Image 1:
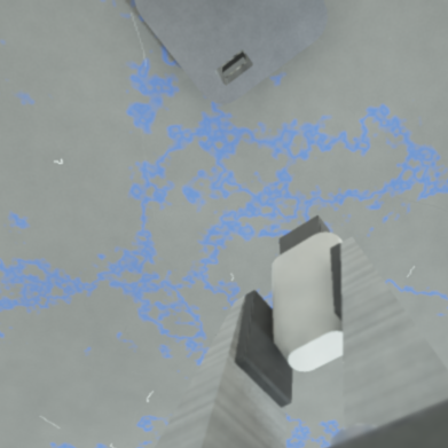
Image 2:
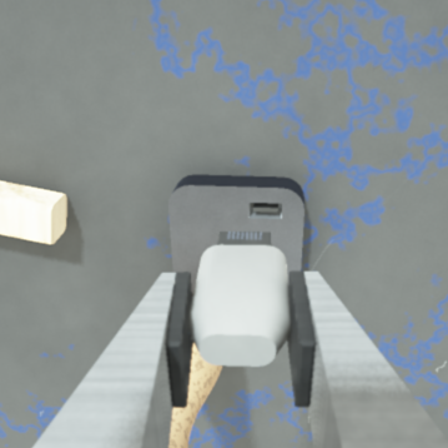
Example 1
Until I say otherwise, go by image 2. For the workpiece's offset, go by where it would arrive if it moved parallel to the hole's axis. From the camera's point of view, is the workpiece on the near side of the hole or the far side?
The near side.

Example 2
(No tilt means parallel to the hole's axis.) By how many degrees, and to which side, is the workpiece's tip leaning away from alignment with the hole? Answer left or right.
3 degrees, left

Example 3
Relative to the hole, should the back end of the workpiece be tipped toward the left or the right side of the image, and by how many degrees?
Toward the left side, 3 degrees

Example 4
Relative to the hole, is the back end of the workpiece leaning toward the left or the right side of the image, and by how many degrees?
Toward the right side, 3 degrees
